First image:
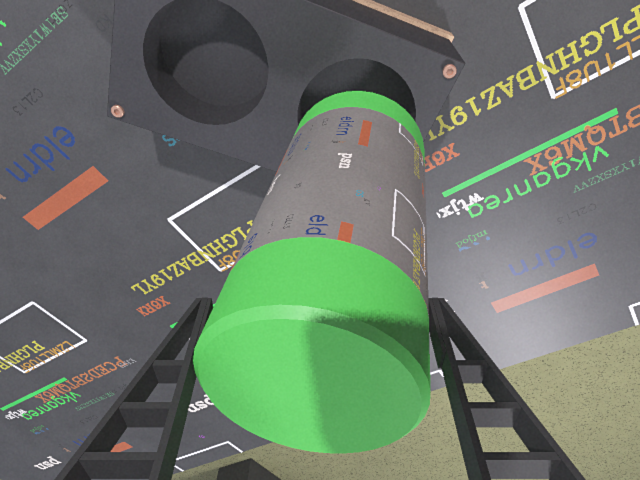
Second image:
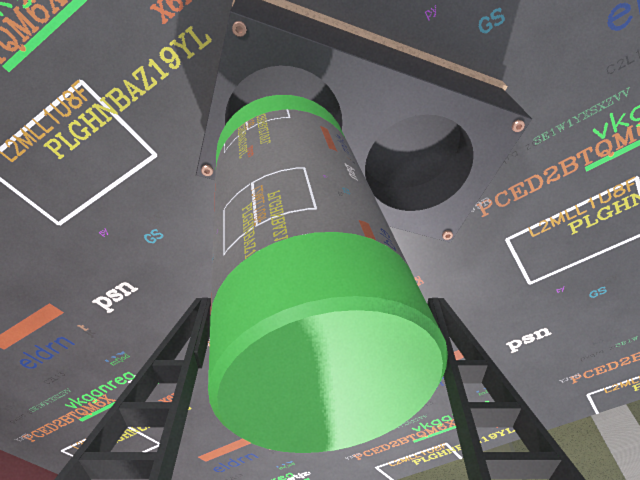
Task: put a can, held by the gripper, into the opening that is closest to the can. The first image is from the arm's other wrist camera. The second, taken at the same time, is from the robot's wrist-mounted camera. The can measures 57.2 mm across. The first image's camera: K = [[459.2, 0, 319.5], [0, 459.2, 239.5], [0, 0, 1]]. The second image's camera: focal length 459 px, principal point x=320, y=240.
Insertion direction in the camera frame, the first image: [0.04, -0.61, 0.79]
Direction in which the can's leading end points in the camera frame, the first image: [0.16, -0.62, 0.77]

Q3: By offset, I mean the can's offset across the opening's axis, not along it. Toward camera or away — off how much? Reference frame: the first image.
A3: 0.9 mm away from the camera.

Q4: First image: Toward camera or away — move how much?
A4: 0.9 mm toward the camera.

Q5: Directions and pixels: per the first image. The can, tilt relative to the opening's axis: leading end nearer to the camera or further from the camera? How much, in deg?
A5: 1° nearer
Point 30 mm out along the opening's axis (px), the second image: x=283, y=153
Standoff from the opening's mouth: 35.1 mm
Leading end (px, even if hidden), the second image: x=282, y=156
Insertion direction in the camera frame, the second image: [-0.04, -0.62, 0.78]
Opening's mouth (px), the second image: x=284, y=125
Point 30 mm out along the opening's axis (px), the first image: x=357, y=145
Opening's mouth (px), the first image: x=356, y=119
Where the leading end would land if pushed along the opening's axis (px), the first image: x=356, y=121
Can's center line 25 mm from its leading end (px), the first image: x=351, y=182
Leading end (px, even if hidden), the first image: x=357, y=153
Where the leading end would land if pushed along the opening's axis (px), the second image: x=283, y=123
